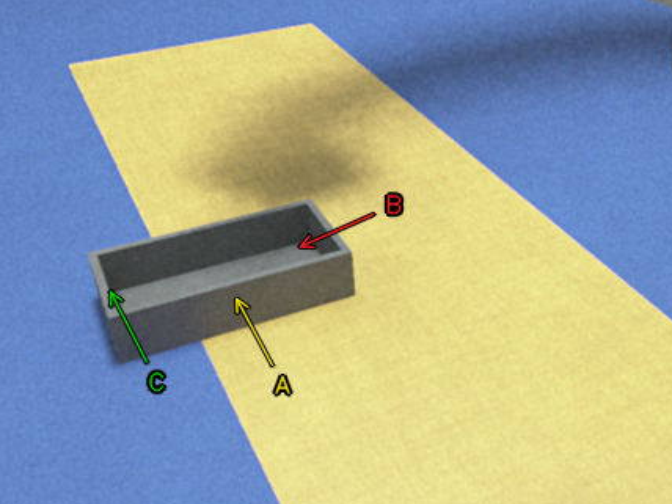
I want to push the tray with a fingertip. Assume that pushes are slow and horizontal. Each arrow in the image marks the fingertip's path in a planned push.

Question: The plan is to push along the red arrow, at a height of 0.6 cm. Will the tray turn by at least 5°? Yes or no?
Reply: No
